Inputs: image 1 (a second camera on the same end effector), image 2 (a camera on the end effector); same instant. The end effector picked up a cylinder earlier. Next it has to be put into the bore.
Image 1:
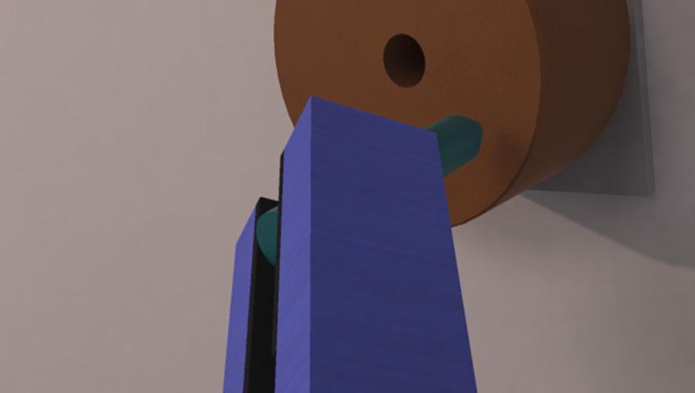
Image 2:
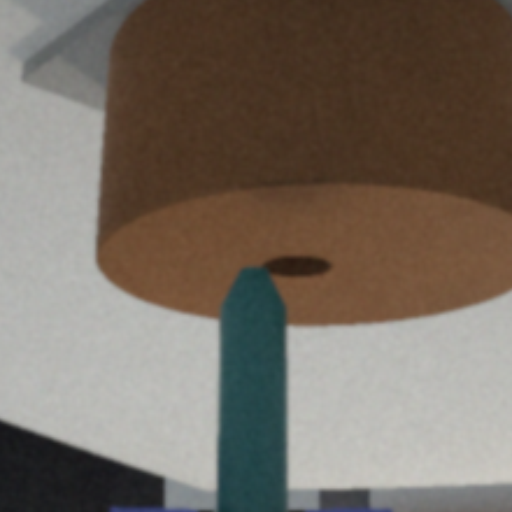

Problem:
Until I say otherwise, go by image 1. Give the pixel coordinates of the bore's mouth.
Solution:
(403,61)
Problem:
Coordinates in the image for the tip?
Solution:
(474,130)
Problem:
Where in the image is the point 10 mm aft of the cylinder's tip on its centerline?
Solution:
(447,145)
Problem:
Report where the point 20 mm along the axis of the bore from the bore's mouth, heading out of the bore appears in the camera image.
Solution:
(343,77)
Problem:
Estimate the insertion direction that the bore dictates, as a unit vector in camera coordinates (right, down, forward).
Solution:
[0.68, -0.29, 0.67]
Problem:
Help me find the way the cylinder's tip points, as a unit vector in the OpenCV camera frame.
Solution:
[0.62, -0.35, 0.70]
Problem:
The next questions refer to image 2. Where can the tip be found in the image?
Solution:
(254,271)
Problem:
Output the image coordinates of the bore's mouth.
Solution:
(296,266)
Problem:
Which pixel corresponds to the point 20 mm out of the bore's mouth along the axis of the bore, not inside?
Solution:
(297,378)
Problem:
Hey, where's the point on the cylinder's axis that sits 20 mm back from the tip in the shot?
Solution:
(252,405)
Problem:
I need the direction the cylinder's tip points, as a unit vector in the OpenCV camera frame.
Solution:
[0.01, -0.94, 0.34]
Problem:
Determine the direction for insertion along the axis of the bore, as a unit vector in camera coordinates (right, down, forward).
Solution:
[0.00, -0.96, 0.26]
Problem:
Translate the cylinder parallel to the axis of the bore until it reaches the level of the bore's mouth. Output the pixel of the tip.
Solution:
(254,211)
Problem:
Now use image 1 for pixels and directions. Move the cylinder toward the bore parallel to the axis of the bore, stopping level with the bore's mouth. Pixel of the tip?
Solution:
(499,119)
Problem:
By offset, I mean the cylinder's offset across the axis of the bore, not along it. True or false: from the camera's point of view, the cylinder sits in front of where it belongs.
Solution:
True
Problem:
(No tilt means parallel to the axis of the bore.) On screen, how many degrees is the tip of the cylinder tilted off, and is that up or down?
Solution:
4°, up
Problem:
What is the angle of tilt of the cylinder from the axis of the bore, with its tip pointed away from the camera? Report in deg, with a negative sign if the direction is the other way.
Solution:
3
